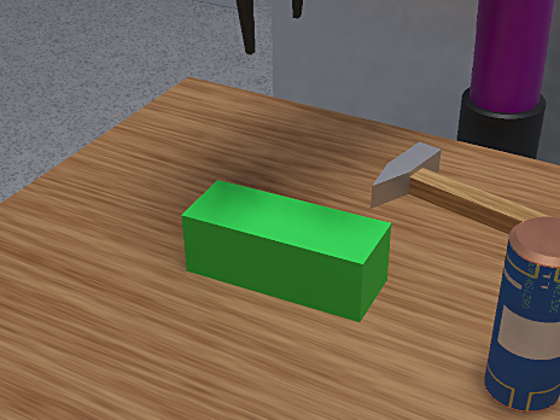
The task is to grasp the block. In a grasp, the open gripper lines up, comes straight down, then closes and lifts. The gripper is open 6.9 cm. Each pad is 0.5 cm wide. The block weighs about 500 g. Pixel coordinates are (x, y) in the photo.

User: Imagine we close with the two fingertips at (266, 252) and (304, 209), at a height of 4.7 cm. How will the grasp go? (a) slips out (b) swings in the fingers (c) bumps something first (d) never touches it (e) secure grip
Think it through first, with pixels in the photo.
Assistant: Way in: clear.
The fingers overlap it by 1.1 cm from their tips.
Width at the pads: 6.0 cm
Once gripped, the pads press on it head-on.
Weight: about 500 g
Center of mass: (285, 248), 0.1 cm horizontally from the middle of where it's gripped
The pads can hold that.
Answer: e
